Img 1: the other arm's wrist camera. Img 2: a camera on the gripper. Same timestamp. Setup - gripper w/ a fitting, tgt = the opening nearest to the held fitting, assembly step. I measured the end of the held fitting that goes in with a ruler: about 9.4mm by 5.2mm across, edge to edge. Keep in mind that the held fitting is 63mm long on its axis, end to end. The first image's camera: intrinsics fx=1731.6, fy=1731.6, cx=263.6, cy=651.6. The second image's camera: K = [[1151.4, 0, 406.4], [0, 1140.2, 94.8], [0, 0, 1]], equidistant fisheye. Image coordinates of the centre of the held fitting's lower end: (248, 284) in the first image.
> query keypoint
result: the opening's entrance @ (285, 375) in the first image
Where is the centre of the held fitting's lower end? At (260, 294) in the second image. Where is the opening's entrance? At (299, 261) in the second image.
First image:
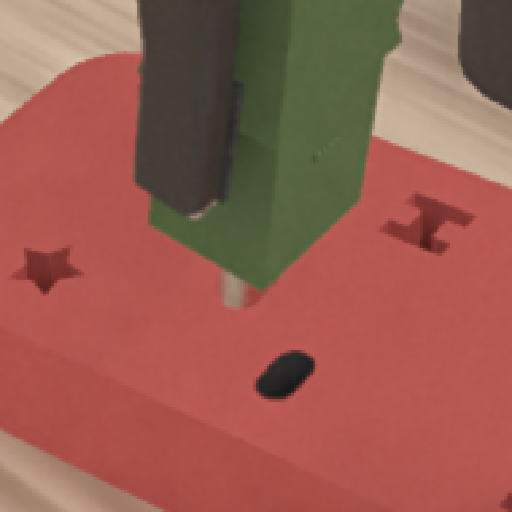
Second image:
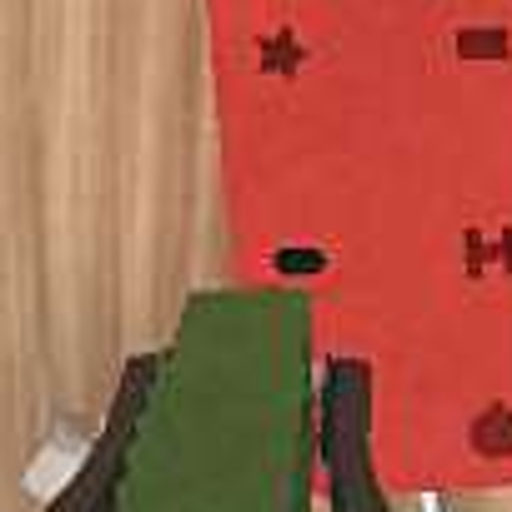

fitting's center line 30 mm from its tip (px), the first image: (269, 77)
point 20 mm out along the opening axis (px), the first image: (281, 251)
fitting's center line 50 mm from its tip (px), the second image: (221, 490)
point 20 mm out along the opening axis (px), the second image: (288, 306)
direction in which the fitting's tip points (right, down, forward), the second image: [-0.01, -0.37, 0.93]
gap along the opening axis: 0.0179 m
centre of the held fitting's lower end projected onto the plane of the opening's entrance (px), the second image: (271, 255)
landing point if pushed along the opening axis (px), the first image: (254, 393)

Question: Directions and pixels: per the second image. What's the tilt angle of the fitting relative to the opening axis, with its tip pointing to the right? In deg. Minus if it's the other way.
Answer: -2

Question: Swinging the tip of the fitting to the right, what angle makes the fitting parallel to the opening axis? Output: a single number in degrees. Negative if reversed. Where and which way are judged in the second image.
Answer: 2

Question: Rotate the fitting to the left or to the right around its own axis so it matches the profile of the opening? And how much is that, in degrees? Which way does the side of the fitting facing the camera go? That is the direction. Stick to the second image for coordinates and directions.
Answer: left, 2 degrees

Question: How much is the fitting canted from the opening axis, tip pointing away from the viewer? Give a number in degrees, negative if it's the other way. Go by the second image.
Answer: -8

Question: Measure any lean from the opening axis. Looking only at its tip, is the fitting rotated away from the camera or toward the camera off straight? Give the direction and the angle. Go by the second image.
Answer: Toward the camera, 8°

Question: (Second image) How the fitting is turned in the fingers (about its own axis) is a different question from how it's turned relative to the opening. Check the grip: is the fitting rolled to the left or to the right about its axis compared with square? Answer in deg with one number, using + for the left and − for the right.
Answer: 1

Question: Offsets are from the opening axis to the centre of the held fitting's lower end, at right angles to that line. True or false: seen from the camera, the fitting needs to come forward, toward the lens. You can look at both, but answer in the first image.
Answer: False

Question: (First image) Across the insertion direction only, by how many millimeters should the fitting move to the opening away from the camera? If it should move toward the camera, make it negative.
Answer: +3.1 mm

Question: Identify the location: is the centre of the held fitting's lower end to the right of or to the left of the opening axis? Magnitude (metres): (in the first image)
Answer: left, 0.0040 m

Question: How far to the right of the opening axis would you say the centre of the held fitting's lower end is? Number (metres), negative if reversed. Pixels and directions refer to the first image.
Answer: -0.0040
